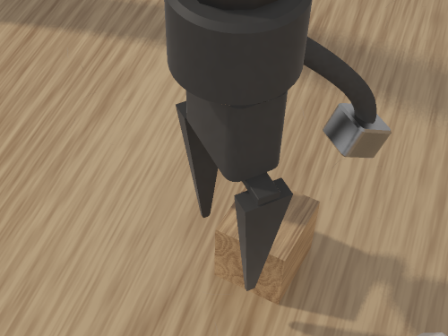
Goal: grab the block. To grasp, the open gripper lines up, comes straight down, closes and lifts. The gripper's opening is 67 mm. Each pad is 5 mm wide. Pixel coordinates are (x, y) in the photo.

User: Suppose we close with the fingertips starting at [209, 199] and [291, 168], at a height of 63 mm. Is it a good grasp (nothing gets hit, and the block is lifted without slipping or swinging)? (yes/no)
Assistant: no
